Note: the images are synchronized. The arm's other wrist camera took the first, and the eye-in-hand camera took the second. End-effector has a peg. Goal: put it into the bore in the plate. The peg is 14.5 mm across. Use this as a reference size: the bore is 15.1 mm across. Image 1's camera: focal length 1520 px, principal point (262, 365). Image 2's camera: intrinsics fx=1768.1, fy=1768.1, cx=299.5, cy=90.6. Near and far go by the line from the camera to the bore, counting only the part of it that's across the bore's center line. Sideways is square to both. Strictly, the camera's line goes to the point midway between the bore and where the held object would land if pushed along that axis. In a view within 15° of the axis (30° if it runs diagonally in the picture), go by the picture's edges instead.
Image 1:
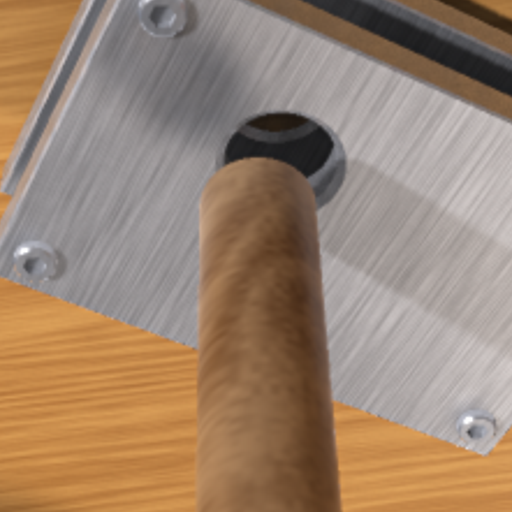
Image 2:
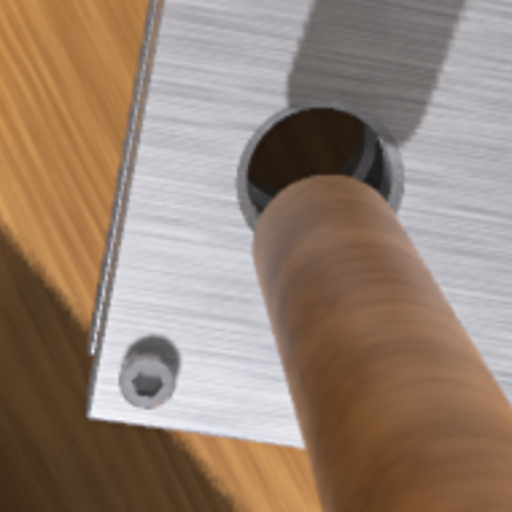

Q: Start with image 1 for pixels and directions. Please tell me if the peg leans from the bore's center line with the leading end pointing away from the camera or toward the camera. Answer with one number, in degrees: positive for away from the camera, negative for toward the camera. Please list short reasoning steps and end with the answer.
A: If it were straight, the peg would be seen about 35° from end-on
It's seen about 35° from end-on
Its back end leans 35 - 35 = 0°
Answer: 0
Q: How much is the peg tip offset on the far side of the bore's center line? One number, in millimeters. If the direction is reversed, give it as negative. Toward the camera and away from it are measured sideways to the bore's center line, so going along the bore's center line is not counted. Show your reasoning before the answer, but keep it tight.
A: Image 1: leading end at (257, 197), bore at (280, 166)
Image 2: leading end at (324, 242), bore at (320, 182)
Let g be the gap along the axis, d the offset away from image 1's camera, and s the offset to the right in image 1
s ≈ -3.2 mm
In image 1 it looks 3.7 mm out along the axis: 0.55 g + 0.83 d + 0.01 s = 3.7
In image 2 it looks -2.2 mm across the axis (right is positive): 0.99 d + 0.12 s = -2.2
Solving: g = 9.6 mm, d = -1.8 mm
Answer: -1.8
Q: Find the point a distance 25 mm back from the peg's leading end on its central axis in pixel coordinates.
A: (261, 323)
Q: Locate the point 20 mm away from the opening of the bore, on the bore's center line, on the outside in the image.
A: (286, 258)
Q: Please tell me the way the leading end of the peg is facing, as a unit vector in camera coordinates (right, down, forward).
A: [-0.02, -0.65, 0.76]
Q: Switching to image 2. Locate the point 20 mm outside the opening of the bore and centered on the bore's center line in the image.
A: (346, 235)
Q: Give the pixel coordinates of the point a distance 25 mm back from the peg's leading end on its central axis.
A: (360, 325)
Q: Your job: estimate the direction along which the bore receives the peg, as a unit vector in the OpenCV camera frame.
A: [-0.11, -0.19, 0.98]
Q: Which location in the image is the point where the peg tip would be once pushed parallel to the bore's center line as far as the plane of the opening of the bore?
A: (313, 216)
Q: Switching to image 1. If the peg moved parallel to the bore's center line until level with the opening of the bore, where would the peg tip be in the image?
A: (255, 155)
